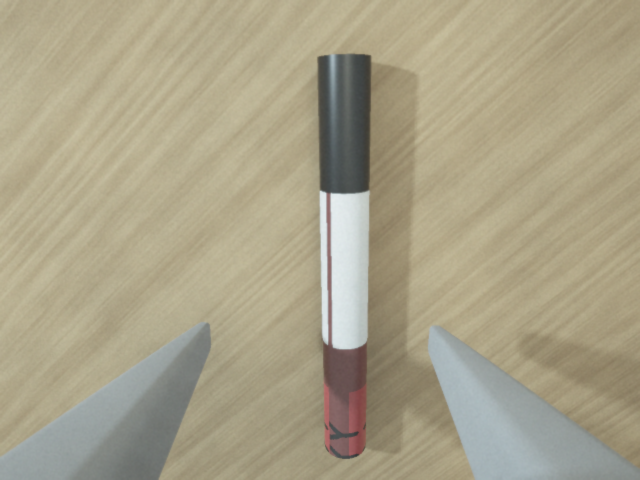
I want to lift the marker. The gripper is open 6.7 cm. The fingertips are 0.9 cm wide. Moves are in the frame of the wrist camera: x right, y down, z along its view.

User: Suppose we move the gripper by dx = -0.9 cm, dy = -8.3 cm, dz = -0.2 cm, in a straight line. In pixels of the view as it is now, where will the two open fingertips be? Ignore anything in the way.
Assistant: (177, 60) and (399, 63)

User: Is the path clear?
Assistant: Yes
